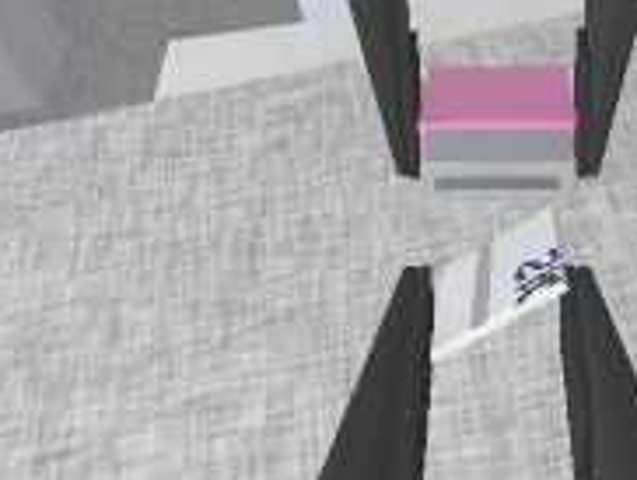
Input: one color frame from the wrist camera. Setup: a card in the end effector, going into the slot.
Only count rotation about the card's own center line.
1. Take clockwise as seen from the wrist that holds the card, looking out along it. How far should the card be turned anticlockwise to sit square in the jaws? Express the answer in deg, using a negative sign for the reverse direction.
-30
